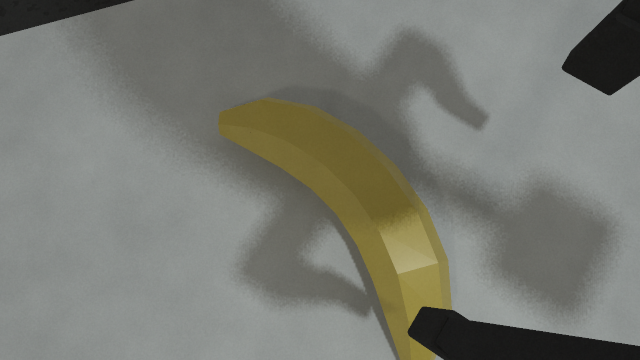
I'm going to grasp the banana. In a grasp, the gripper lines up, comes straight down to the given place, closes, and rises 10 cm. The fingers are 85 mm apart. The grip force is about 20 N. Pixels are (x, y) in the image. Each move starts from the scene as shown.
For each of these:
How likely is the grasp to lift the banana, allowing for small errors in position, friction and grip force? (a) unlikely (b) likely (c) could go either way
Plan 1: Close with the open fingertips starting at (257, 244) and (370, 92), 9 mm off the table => b
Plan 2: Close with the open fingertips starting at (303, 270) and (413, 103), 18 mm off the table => c
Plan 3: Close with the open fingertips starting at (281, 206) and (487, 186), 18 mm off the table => a
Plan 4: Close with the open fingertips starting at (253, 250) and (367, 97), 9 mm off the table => b
